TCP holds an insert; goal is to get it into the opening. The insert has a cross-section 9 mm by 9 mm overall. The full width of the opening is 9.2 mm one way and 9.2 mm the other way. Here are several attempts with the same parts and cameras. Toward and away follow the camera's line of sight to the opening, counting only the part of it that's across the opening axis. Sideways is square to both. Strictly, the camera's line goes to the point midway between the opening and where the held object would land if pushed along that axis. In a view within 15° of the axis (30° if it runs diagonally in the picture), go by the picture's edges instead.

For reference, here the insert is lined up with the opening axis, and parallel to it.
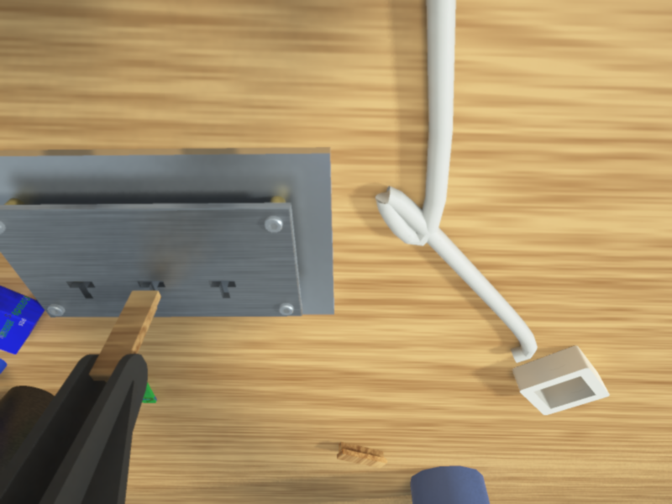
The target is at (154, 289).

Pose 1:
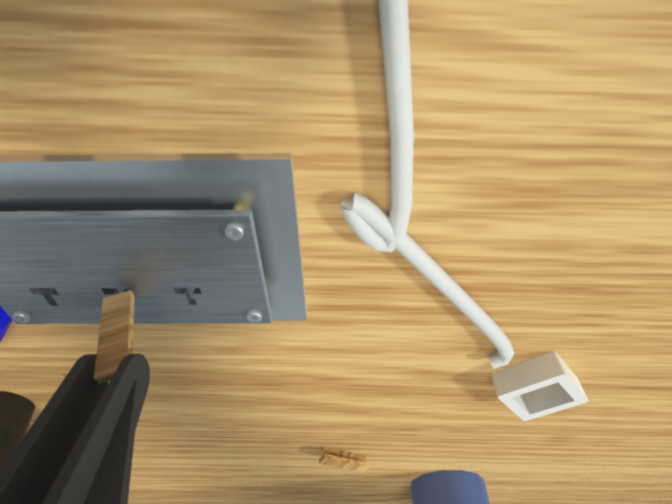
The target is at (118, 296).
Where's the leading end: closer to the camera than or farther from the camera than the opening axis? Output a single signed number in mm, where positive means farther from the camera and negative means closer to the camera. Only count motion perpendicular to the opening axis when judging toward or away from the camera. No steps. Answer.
-2
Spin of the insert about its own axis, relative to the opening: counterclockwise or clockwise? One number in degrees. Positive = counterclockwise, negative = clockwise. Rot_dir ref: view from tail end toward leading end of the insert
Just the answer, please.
3
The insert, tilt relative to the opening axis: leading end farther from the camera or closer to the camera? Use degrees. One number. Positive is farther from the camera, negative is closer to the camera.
12
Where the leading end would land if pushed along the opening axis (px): (125, 296)

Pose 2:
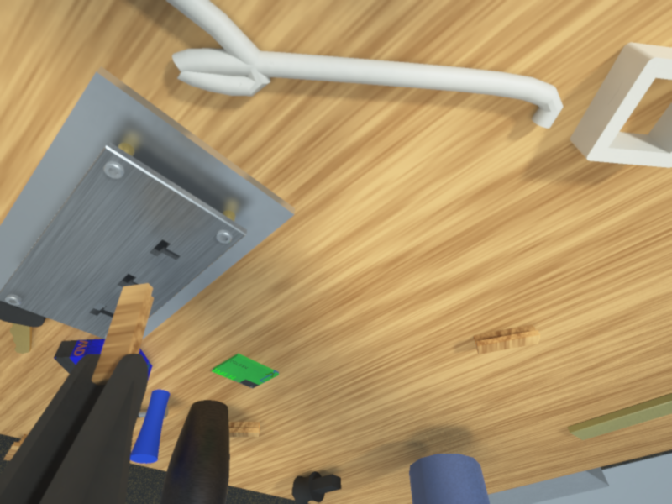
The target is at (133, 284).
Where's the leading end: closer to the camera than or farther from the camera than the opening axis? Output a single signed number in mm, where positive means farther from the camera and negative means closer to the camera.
-21
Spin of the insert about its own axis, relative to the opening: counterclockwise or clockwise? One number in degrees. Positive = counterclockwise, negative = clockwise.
-33
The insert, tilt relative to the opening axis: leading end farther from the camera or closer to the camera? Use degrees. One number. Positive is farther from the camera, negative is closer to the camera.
-6
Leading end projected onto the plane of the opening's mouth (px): (156, 255)

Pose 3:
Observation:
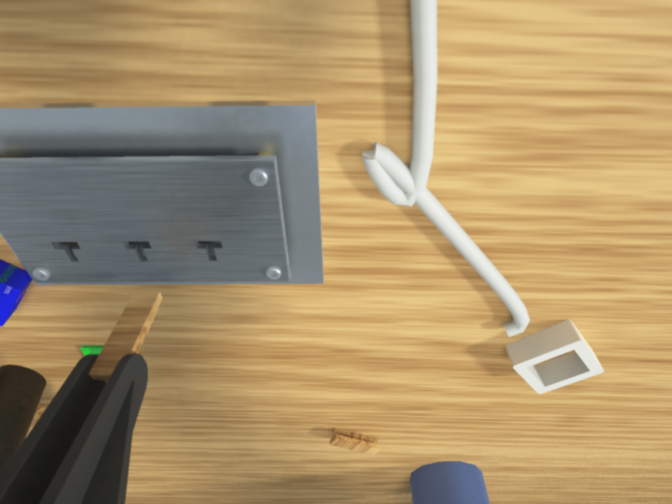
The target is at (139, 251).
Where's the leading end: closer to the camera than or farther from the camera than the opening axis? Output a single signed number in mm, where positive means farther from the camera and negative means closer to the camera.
7
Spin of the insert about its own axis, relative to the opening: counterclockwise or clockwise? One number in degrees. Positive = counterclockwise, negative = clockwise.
0
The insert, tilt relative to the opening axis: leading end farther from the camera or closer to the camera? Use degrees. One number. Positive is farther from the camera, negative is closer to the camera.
0
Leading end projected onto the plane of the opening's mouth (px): (162, 275)

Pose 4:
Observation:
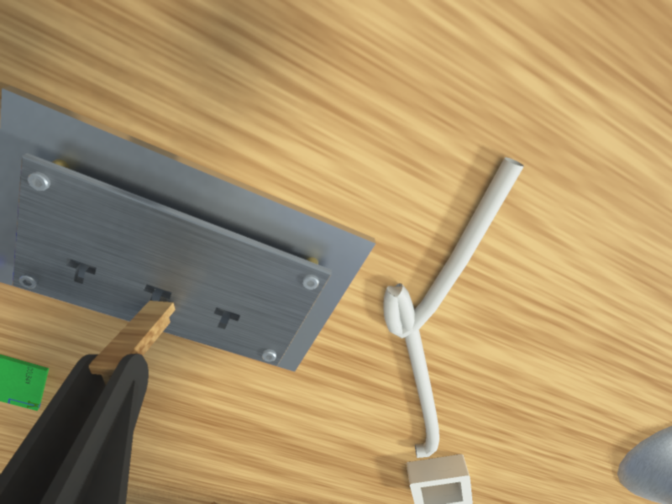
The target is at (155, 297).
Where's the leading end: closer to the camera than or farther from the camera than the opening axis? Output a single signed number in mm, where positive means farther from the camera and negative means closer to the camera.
3
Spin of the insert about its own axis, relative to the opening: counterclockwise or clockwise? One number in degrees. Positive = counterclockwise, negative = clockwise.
27
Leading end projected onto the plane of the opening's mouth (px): (165, 309)

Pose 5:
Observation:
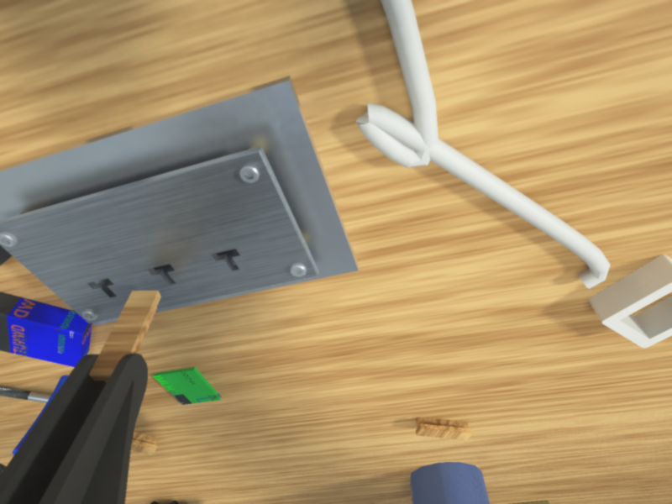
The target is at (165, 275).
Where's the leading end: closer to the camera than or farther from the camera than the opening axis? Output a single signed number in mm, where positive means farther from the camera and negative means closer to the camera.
6
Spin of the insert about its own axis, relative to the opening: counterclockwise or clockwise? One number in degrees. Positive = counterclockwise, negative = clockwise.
-16
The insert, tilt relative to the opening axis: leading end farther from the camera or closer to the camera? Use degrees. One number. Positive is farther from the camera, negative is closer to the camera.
0
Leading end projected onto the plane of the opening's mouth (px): (156, 284)

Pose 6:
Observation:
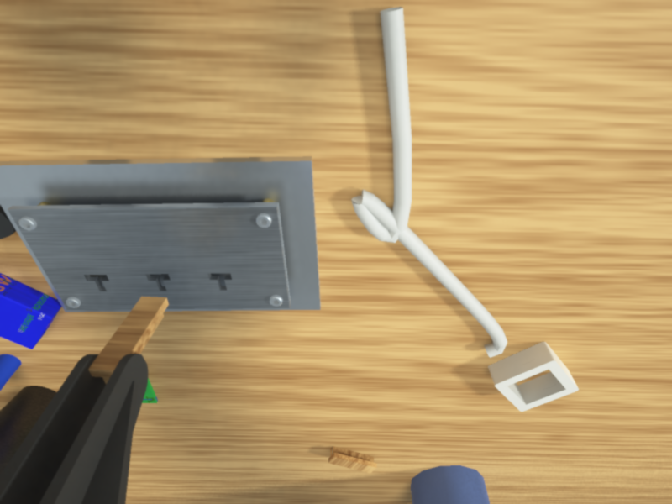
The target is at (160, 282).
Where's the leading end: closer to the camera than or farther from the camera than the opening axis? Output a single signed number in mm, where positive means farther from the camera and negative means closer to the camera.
-11
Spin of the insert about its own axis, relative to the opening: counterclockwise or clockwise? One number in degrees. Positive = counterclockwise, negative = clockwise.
-1
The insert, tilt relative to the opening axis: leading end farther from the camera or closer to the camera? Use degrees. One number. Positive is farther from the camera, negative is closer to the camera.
1
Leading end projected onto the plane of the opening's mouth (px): (176, 268)
